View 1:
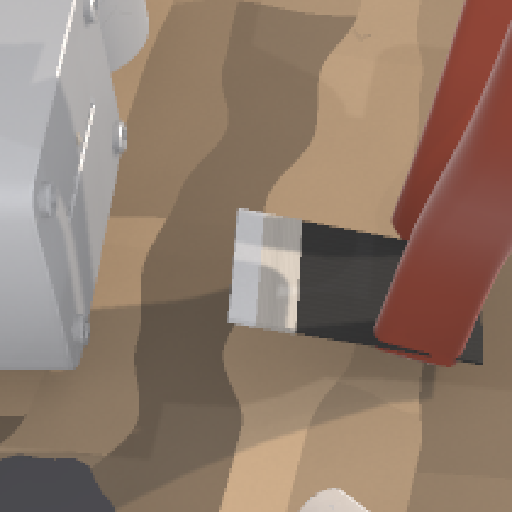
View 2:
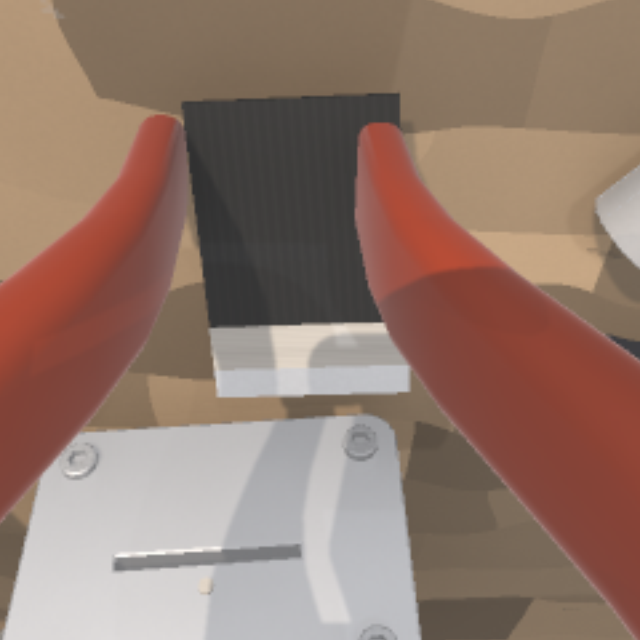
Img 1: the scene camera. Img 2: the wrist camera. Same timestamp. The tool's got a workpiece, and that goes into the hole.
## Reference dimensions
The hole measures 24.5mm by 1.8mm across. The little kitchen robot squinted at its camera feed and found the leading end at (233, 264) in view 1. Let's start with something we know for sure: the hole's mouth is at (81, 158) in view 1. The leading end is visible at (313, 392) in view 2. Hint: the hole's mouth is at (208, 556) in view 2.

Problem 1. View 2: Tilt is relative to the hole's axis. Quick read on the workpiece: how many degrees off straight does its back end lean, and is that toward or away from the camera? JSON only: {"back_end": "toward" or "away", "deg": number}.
{"back_end": "away", "deg": 18}

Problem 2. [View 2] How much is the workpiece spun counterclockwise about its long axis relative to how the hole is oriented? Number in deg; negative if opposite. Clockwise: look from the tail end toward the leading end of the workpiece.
-5

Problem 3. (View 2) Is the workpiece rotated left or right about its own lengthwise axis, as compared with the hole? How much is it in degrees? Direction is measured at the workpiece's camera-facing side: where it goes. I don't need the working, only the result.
Left, 5°

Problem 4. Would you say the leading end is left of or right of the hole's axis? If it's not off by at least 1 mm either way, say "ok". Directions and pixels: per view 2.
Right

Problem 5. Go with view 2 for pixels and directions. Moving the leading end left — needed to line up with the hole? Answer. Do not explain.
Yes

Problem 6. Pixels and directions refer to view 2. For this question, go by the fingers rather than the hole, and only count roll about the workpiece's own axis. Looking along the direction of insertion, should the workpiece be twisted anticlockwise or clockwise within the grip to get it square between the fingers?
anticlockwise

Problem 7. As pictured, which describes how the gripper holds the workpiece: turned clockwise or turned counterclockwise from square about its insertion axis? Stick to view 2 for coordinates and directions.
It's held turned clockwise from square.

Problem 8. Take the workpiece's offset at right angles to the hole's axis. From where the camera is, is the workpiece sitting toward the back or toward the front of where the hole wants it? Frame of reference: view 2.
back

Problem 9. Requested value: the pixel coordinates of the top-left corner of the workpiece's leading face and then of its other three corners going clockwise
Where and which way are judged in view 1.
(238, 208), (228, 317), (227, 322), (237, 213)

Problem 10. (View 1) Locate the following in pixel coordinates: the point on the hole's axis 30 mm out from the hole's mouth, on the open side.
(278, 156)

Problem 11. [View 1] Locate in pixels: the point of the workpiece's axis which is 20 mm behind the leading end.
(363, 287)

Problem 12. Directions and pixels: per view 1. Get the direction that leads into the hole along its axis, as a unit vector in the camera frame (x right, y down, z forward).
[-1.00, 0.01, 0.01]

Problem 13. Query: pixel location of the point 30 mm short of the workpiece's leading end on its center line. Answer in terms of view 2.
(295, 169)

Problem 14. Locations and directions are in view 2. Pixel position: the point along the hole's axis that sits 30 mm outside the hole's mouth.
(179, 424)

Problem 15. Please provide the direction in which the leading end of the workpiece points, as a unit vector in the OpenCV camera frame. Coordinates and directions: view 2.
[0.05, 0.94, 0.35]

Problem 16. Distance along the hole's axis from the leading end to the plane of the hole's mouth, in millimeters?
24 mm

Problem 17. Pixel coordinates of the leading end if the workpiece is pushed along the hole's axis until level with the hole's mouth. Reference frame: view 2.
(318, 495)

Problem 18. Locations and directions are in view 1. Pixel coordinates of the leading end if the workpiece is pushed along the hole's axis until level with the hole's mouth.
(74, 265)

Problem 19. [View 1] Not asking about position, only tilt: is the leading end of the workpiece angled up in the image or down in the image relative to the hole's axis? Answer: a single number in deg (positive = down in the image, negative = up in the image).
-11

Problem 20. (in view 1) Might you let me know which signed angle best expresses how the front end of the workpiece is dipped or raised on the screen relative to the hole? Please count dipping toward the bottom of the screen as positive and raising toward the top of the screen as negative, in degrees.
-11°
